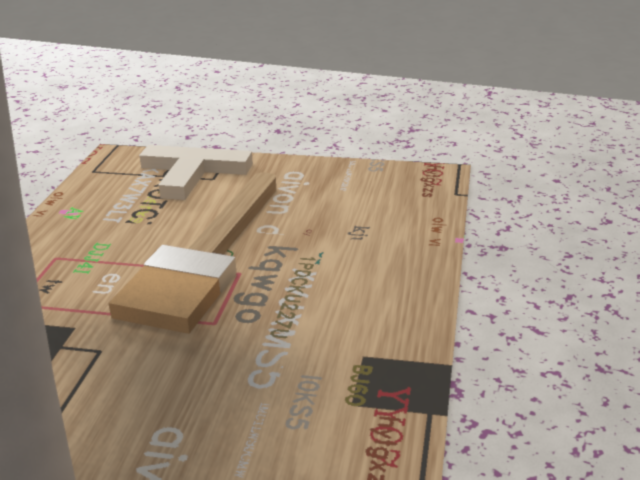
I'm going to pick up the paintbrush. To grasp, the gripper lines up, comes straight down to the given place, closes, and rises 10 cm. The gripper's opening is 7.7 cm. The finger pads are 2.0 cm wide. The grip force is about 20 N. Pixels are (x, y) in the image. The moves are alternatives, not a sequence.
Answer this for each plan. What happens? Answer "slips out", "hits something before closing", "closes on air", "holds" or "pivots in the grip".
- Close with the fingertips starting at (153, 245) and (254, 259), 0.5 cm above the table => holds
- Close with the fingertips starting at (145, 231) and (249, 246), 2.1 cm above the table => closes on air
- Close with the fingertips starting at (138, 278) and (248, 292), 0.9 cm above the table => hits something before closing
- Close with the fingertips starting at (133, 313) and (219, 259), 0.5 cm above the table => hits something before closing
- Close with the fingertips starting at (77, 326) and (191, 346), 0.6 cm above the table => closes on air
